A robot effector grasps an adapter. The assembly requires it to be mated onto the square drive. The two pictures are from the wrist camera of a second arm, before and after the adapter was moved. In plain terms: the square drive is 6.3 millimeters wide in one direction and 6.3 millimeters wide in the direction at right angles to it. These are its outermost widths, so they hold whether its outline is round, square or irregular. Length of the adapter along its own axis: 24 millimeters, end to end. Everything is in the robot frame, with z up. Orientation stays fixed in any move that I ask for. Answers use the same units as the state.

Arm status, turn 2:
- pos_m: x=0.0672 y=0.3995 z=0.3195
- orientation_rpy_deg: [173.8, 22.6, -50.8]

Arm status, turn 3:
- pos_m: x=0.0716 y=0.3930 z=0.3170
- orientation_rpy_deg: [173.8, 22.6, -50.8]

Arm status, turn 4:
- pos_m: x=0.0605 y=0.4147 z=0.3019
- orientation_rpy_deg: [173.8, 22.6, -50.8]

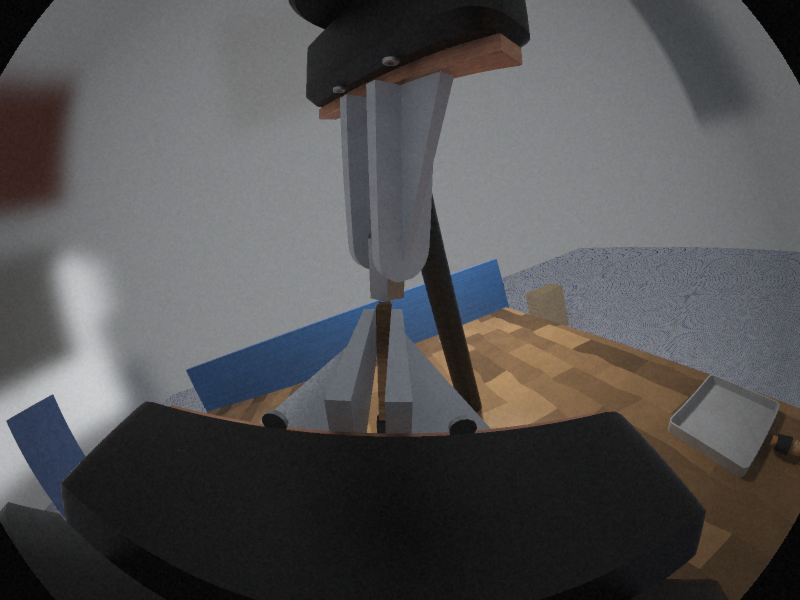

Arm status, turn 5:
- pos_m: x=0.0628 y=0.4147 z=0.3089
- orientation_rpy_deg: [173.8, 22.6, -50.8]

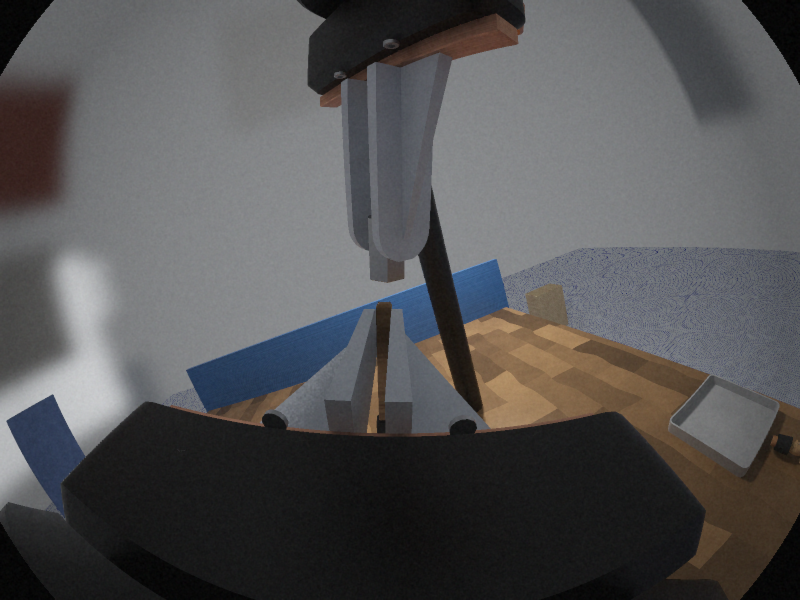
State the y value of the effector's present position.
0.4147

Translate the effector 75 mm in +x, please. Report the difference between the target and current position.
x=0.0750 y=0.0000 z=0.0000

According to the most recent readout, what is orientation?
[173.8, 22.6, -50.8]
